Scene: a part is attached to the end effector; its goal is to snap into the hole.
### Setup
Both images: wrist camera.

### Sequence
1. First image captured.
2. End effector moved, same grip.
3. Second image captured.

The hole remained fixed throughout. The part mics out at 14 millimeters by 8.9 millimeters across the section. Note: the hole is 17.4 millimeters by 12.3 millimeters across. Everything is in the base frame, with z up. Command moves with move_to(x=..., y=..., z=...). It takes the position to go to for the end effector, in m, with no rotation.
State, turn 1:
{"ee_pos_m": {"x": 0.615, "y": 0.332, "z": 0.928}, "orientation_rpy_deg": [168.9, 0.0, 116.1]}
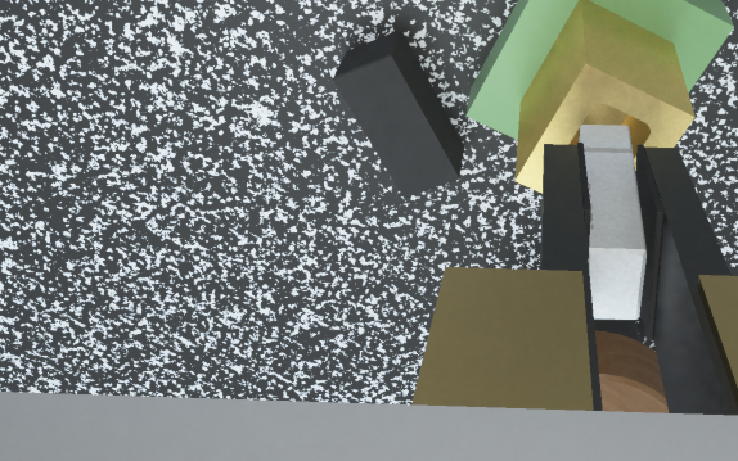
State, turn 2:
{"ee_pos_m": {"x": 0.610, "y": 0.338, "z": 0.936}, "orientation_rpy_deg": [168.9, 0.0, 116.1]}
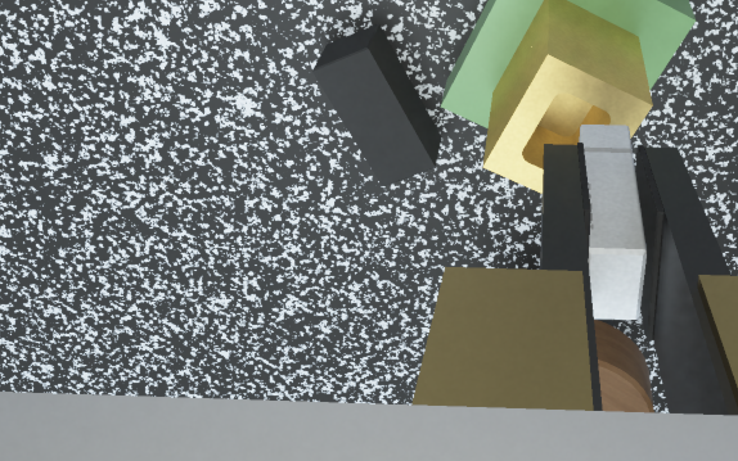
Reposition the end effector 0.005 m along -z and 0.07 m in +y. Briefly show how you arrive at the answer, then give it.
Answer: Now at {"x": 0.610, "y": 0.338, "z": 0.936}
Move by {"x": 0.000, "y": 0.070, "z": -0.005}
x: 0.610 + 0.000 = 0.610
y: 0.338 + 0.070 = 0.408
z: 0.936 - 0.005 = 0.931
=> move_to(x=0.610, y=0.408, z=0.931)

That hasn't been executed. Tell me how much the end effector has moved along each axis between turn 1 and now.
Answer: {"x": -0.005, "y": 0.006, "z": 0.008}
